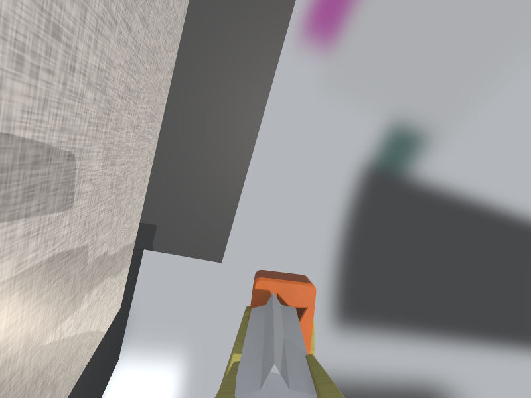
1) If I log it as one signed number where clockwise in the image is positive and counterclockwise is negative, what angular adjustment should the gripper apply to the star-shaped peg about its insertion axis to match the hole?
-10°

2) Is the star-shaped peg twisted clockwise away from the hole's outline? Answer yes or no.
Yes

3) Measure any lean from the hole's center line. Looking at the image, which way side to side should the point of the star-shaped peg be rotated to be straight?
Left

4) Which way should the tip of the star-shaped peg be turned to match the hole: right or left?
Left

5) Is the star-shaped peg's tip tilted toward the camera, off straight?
Yes.

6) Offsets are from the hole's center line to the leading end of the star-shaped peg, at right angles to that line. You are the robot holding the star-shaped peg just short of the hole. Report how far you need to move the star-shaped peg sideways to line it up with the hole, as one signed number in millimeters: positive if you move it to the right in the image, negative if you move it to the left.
+6.8 mm

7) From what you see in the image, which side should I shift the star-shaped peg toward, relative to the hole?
The right

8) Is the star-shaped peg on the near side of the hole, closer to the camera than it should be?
Yes

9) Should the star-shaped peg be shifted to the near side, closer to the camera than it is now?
No

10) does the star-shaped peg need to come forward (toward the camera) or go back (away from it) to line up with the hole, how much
back, 7.8 mm
